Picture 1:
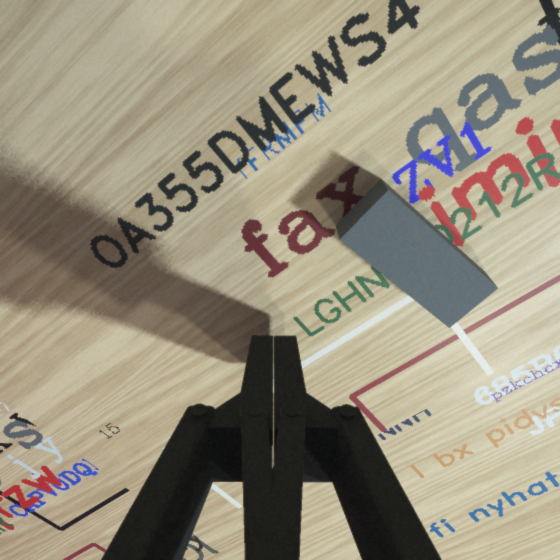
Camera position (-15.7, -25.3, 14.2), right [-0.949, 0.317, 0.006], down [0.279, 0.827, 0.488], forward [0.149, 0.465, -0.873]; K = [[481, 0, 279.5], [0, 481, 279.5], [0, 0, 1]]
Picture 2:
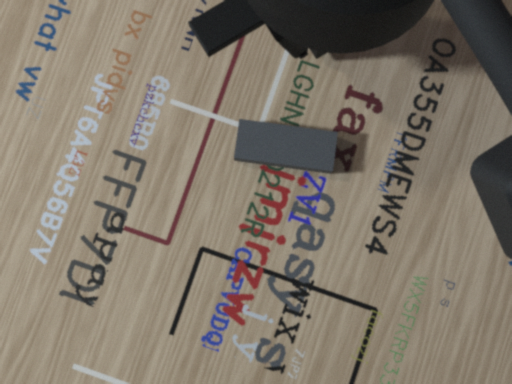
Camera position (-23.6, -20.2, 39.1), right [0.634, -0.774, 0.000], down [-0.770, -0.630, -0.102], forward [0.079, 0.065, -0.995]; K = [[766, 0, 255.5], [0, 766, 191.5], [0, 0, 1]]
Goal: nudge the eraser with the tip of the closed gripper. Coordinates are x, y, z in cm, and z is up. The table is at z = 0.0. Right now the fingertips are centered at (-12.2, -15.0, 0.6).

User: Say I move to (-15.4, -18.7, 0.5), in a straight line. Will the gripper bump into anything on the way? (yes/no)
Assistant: yes
